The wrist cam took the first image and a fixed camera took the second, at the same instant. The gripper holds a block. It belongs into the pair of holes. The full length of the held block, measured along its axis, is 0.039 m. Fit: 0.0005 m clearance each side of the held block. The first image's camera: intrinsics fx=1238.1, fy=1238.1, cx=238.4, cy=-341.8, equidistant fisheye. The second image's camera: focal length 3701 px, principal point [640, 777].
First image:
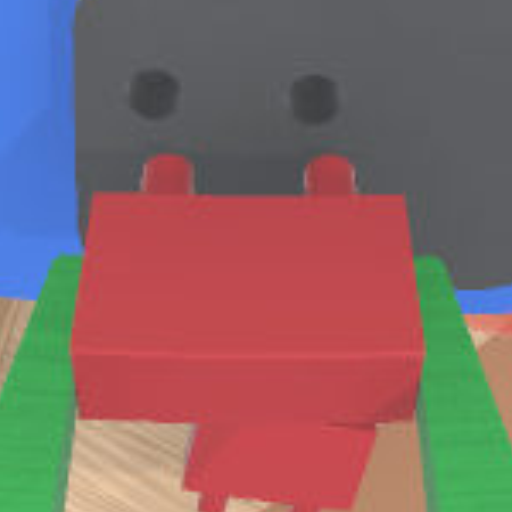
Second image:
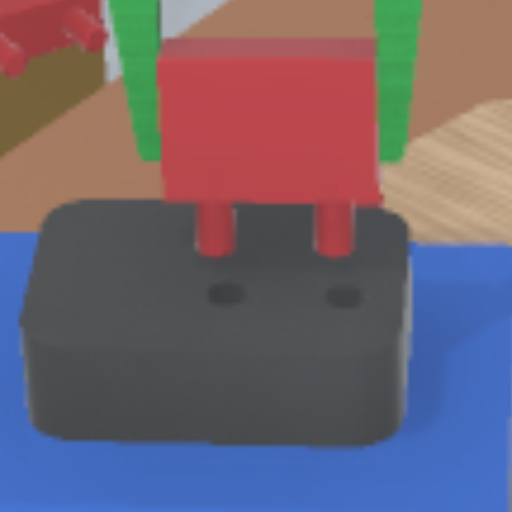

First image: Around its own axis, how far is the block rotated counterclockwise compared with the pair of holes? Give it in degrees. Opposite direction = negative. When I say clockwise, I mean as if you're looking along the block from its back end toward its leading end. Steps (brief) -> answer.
Across its leading end, its midline runs from [144, 168] to [353, 170]
Matched to the pair of holes, that would run from [144, 167] to [353, 171]
So it's rolled about 1° counterclockwise
Answer: 1
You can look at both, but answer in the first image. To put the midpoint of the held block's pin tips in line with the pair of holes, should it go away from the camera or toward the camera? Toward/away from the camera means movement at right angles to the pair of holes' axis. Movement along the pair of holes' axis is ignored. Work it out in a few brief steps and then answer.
The first image: leading end at [248, 170], pair of holes at [233, 98]
The second image: leading end at [275, 252], pair of holes at [285, 295]
Let g be the gap along the axis, d the offset away from the first image's camera, and s the offset to the right in the first image
s ≈ 2.6 mm
In the first image it looks 10.2 mm out along the axis: 0.45 g + 0.89 d - 0.01 s = 10.2
In the second image it looks 8.1 mm out along the axis: 0.84 g + 0.53 d + 0.06 s = 8.1
Solving: g = 3.2 mm, d = 9.9 mm
Answer: Toward
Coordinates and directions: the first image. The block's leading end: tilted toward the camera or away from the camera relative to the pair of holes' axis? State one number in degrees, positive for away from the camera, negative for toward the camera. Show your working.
If it were straight, the block would be seen about 30° from end-on
It's seen about 43° from end-on
Its back end leans 43 - 30 = 13° away from the camera, so its leading end points toward the camera
Answer: -13
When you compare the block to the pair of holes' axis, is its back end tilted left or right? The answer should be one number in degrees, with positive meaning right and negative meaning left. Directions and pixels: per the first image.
1
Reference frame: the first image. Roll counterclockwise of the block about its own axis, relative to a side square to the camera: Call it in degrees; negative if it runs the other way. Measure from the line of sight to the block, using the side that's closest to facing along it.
0
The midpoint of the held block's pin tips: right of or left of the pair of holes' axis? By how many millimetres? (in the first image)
2.6 mm right
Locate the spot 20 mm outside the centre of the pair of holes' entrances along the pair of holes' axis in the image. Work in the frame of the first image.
[228, 169]
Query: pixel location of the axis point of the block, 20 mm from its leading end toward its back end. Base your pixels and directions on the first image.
[248, 274]
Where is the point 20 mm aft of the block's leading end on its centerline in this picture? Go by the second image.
[272, 149]
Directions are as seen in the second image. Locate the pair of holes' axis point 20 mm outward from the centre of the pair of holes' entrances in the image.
[282, 202]
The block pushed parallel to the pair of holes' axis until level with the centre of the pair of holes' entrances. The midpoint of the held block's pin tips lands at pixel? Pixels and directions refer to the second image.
[276, 267]
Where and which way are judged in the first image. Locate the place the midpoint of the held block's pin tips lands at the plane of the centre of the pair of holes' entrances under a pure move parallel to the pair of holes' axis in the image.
[249, 159]
